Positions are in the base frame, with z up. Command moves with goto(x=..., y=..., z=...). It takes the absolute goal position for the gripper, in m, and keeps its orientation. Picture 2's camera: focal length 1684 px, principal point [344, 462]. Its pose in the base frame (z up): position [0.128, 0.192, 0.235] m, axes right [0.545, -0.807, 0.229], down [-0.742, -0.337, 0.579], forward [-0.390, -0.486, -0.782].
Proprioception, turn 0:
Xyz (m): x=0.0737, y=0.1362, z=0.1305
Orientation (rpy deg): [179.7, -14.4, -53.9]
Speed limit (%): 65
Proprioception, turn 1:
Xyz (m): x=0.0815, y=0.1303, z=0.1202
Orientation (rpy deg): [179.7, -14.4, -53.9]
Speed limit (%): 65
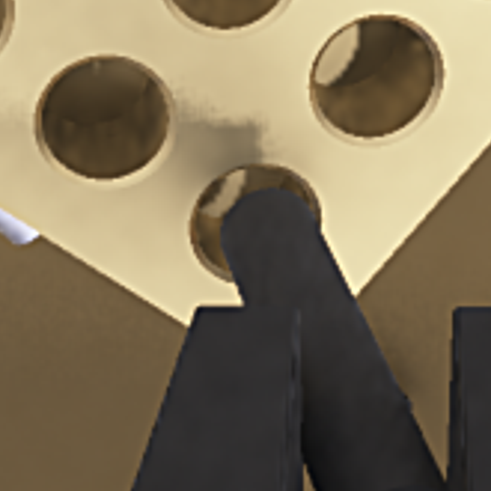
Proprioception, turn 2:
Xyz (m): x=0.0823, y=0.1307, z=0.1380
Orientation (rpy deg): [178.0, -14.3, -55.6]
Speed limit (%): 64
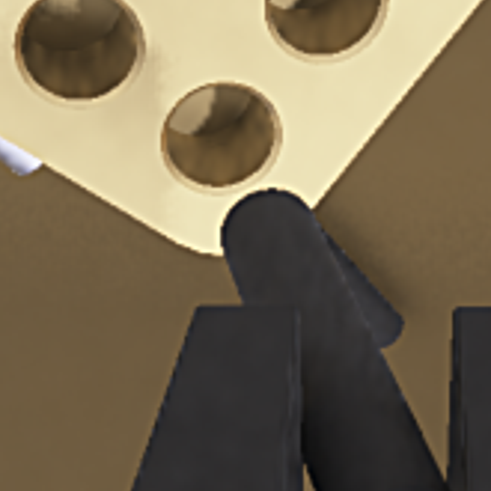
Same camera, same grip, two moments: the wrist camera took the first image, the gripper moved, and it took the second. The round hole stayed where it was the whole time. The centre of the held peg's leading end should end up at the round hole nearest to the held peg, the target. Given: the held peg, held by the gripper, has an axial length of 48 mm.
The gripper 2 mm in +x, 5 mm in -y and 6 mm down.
goto(x=0.0843, y=0.1257, z=0.1320)
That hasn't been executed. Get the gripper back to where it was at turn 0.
goto(x=0.0737, y=0.1362, z=0.1305)
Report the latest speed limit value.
64%
